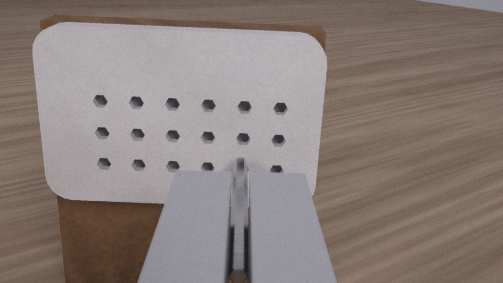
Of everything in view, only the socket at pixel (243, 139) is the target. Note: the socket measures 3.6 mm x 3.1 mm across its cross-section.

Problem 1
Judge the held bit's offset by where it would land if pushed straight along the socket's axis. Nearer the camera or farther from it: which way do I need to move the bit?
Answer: Nearer the camera.
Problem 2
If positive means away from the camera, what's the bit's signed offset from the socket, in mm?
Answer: +4.9 mm
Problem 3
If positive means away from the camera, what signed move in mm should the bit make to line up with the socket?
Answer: -4.9 mm
